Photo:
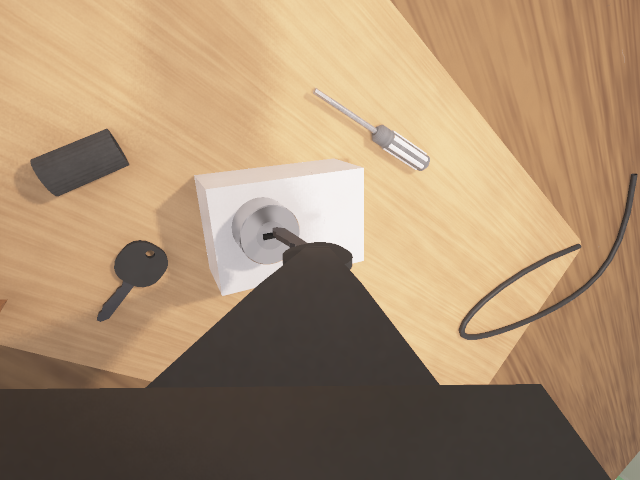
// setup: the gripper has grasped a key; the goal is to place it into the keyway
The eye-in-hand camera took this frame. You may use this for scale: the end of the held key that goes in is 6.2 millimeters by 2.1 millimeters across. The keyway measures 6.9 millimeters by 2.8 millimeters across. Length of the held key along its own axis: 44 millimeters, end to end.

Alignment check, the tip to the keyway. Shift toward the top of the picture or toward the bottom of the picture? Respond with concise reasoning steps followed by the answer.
Tip at (274, 230), keyway at (271, 235)
Gap along the axis ≈ 5.1 mm
Pushed straight in, it lands at (270, 226)
Its miss has a component of 9.4 px toward the top of the picture
Scale that way ≈ 2.31 px/mm
Offset = 9.4 / 2.31 = 4.1 mm
Answer: down
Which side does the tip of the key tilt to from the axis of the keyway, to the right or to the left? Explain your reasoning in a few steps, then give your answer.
Tip at (274, 230)
20 mm back along its center line: (298, 246)
If it were straight, that would be at (293, 247)
The difference has a component of 5.4 px to the right
At about 2.69 px/mm, that's 5.4 / 2.69 = 2.0 mm
Its back end leans asin(2.0 / 20) = 6° that way, so its tip points to the left
Answer: left
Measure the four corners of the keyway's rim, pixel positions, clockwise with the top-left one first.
(262, 234), (278, 230), (279, 237), (263, 240)
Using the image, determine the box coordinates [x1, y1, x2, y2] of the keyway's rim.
[262, 230, 279, 240]
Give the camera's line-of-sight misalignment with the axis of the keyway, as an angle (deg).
26 degrees
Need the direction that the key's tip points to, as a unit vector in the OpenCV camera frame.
[-0.53, -0.31, 0.79]
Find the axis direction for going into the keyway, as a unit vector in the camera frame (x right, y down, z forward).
[-0.44, -0.32, 0.84]
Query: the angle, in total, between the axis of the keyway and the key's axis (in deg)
6 degrees
